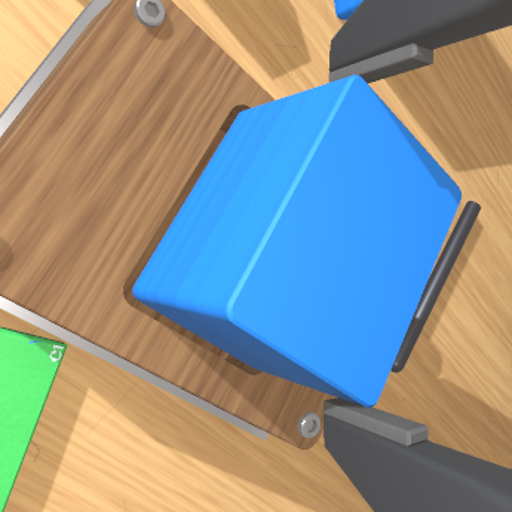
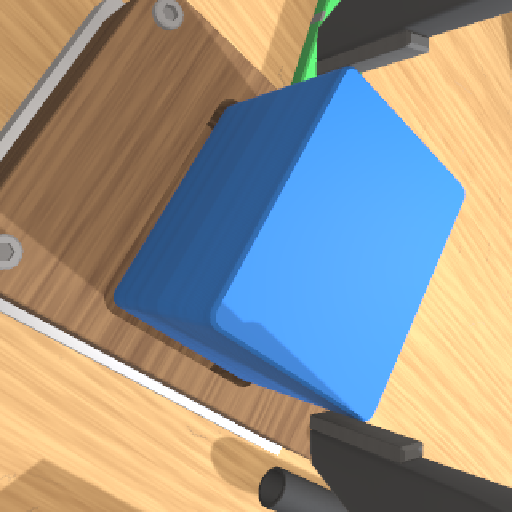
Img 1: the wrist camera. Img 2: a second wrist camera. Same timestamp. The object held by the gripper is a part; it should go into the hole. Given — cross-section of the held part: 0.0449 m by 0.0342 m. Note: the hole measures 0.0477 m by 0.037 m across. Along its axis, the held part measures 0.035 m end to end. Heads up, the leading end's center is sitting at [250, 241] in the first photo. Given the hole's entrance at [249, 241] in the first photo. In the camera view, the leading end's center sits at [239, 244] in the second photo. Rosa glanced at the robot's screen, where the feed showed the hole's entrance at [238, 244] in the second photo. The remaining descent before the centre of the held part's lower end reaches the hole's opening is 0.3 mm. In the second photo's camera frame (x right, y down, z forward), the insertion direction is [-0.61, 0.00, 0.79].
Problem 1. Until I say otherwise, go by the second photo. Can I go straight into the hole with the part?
Yes. It's lined up and straight, so slide it straight in.
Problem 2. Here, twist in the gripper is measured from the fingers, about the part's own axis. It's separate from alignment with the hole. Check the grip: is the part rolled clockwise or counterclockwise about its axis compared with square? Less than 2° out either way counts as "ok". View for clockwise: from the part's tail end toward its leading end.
Clockwise
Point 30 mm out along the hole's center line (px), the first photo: [342, 242]
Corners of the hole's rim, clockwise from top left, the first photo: [239, 97], [349, 199], [260, 380], [115, 297]
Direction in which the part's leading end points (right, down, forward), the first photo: [-0.63, -0.01, 0.78]
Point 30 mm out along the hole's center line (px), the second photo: [337, 245]
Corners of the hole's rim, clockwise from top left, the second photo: [227, 91], [345, 199], [249, 392], [96, 303]
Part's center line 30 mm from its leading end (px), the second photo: [337, 245]
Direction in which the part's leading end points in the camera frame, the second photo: [-0.61, 0.00, 0.79]
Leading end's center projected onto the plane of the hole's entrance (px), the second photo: [238, 244]
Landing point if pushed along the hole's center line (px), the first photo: [249, 241]
